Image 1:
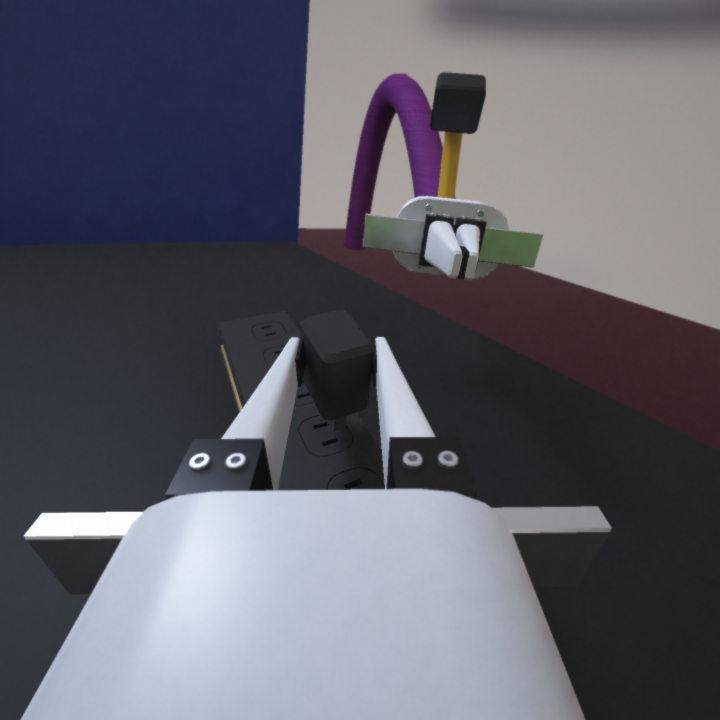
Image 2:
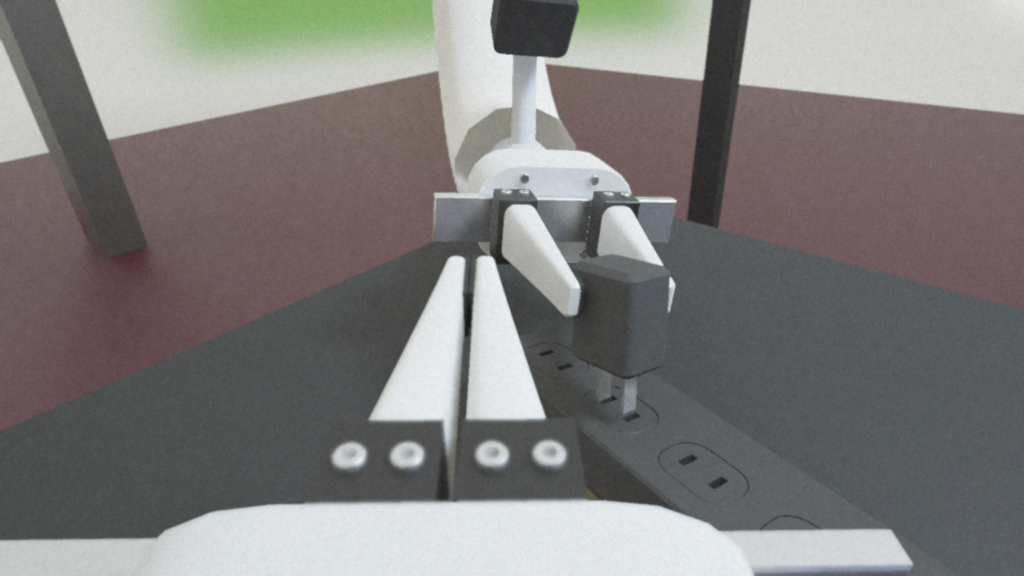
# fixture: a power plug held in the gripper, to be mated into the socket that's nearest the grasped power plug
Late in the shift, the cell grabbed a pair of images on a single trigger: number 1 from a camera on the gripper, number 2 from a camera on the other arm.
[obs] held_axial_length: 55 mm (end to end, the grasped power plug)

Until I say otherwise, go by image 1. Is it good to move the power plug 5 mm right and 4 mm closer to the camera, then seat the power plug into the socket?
No. That move goes the wrong way. Swing the power plug's tail end 3 degrees left and 10 degrees farther from the camera, pivoting on its tip. Move the power plug 5 mm left and 4 mm closer to the camera. Then guide it straight in.
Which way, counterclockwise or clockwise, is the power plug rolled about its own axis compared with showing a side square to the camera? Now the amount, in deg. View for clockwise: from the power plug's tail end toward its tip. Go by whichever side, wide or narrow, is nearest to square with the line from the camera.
counterclockwise, 24 degrees
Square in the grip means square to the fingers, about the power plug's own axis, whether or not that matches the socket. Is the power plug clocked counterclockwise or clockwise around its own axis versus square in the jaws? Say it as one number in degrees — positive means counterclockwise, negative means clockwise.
25
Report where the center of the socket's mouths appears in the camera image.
(325,433)
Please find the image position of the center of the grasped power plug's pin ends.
(334,419)
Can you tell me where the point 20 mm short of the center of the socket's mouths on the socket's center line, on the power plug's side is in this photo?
(323,401)
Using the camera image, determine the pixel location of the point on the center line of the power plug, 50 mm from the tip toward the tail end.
(336,339)
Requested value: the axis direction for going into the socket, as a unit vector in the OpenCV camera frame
[0.00, 0.85, 0.53]
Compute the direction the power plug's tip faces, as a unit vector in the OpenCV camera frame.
[-0.06, 0.75, 0.66]
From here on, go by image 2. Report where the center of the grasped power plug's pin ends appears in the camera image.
(615,405)
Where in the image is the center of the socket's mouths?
(619,408)
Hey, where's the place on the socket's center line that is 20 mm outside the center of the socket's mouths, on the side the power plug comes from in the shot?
(628,364)
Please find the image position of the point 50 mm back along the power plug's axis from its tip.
(620,276)
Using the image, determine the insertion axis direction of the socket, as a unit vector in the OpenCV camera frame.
[-0.07, 0.90, 0.43]
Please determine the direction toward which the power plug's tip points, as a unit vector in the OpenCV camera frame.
[0.02, 0.96, 0.28]
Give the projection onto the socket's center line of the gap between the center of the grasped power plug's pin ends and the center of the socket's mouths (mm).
5 mm
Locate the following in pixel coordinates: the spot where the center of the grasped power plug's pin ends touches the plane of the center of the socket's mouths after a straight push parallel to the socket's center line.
(613,416)
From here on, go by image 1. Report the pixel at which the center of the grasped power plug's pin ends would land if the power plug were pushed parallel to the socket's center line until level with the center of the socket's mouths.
(334,427)
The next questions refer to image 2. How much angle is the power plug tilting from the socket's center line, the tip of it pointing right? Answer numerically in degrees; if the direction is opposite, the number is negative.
7
